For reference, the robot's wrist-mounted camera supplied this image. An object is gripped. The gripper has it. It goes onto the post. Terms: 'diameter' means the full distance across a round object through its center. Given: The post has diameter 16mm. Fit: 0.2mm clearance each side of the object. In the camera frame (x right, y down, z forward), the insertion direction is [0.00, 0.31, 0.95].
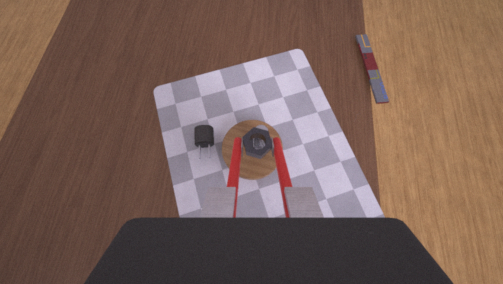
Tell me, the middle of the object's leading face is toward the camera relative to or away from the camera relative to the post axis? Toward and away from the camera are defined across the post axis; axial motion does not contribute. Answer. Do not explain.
Toward
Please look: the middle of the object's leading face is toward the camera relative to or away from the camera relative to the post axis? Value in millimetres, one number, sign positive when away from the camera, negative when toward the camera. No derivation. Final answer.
-16
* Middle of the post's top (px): [261, 131]
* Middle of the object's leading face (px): [256, 145]
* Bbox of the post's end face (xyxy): [254, 125, 268, 138]
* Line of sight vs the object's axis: 17°
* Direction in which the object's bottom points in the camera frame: [-0.01, 0.31, 0.95]
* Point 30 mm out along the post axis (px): [262, 119]
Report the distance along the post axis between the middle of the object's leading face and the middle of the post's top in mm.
Hard to tell at this size: probably 0 to 20 mm. A closer look would settle it.
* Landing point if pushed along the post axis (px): [256, 145]
